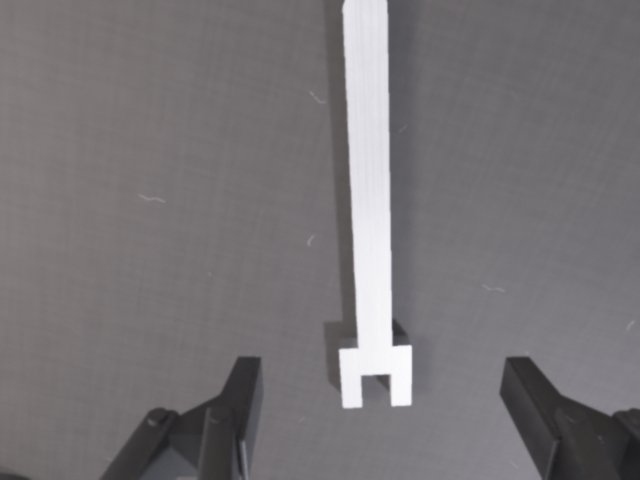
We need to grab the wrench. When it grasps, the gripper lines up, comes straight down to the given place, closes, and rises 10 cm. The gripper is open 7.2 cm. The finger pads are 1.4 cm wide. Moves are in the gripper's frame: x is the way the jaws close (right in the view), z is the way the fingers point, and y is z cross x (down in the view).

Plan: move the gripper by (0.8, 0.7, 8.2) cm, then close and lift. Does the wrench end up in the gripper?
No.

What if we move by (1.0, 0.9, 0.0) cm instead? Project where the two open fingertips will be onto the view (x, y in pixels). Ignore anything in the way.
(295, 397) and (529, 398)

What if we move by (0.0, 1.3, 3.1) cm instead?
(274, 348) and (467, 348)

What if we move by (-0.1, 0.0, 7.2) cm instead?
(281, 269) and (443, 268)
